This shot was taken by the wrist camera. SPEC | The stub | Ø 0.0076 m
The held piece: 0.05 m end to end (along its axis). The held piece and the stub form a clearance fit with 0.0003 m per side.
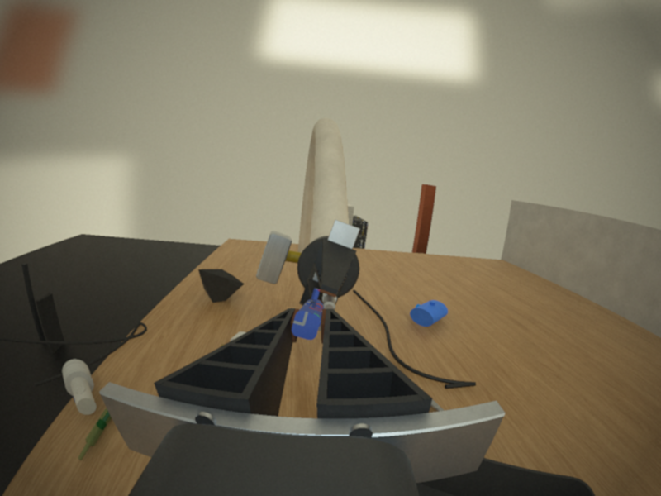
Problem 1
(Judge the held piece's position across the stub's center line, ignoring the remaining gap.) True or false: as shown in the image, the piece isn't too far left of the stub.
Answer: False
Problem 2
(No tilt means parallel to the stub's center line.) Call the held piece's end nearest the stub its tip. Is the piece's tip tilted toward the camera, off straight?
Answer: No.
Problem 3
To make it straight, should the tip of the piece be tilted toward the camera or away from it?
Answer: The tip should be tilted 9.8° toward the camera.
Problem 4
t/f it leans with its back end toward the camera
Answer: true
